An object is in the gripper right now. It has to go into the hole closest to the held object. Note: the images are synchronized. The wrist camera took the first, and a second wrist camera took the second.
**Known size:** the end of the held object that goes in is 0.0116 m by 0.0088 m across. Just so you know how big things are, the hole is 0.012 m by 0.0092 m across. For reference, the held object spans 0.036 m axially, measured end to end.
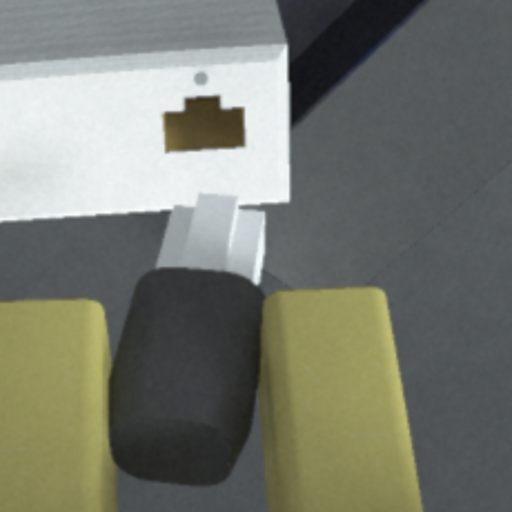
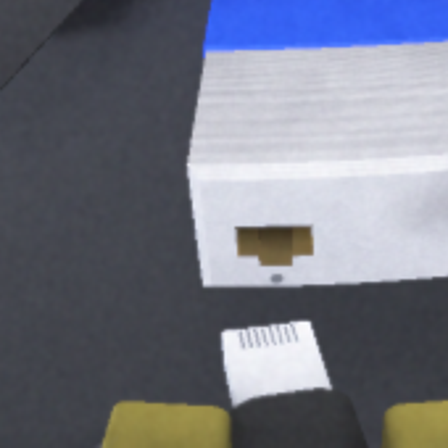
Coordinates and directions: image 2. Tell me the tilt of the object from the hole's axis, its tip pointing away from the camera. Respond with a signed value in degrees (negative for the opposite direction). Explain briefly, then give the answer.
Tip at [265, 341]
10 mm back along its center line: [279, 394]
If it were straight, that would be at [264, 398]
The difference has a component of 3.3 px toward the camera
At about 4.33 px/mm, that's 3.3 / 4.33 = 0.8 mm
Its back end leans asin(0.8 / 10) = 5° that way, so its tip points away from the camera
Answer: 5

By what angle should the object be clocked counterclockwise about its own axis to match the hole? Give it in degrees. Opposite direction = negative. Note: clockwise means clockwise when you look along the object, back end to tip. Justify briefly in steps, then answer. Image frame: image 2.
Across its tip, its midline runs from [222, 346] to [308, 335]
Matched to the hole, that would run from [223, 347] to [308, 334]
So it's rolled about 2° clockwise
Answer: 2

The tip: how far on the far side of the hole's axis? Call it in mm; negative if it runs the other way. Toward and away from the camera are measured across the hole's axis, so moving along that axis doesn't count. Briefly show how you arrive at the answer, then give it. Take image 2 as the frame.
Image 2: tip at [265, 341], hole at [274, 241]
Image 1: tip at [219, 226], hole at [204, 130]
Let g be the gap along the axis, d the offset away from image 2's camera, and s the offset to the right in image 2
s ≈ -1.1 mm
In image 2 it looks 14.3 mm out along the axis: 0.69 g + 0.73 d = 14.3
In image 1 it looks 12.5 mm out along the axis: 0.51 g - 0.86 d - 0.06 s = 12.5
Solving: g = 22.1 mm, d = -1.3 mm
Answer: -1.3
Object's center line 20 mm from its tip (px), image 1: [195, 338]
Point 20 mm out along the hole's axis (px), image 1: [210, 208]
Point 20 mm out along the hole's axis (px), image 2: [273, 335]
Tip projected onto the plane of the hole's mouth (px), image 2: [267, 235]
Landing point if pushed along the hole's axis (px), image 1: [211, 137]

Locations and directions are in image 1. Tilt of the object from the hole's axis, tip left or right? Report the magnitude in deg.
11° right
